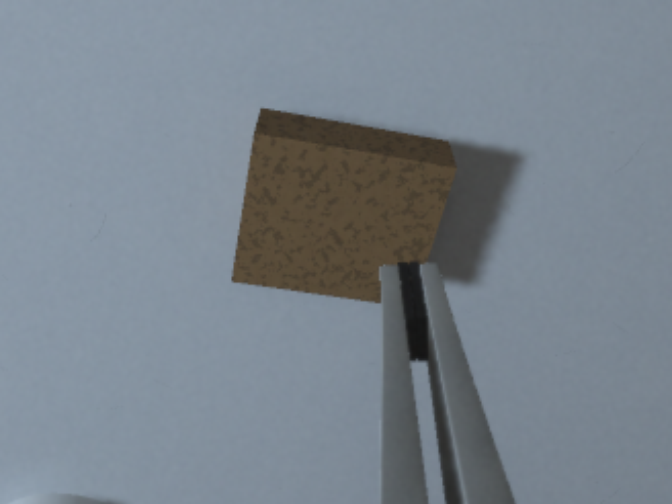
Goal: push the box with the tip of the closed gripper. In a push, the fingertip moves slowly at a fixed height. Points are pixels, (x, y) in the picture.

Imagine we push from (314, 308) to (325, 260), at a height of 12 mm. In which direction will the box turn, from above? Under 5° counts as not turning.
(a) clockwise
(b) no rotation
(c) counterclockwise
b
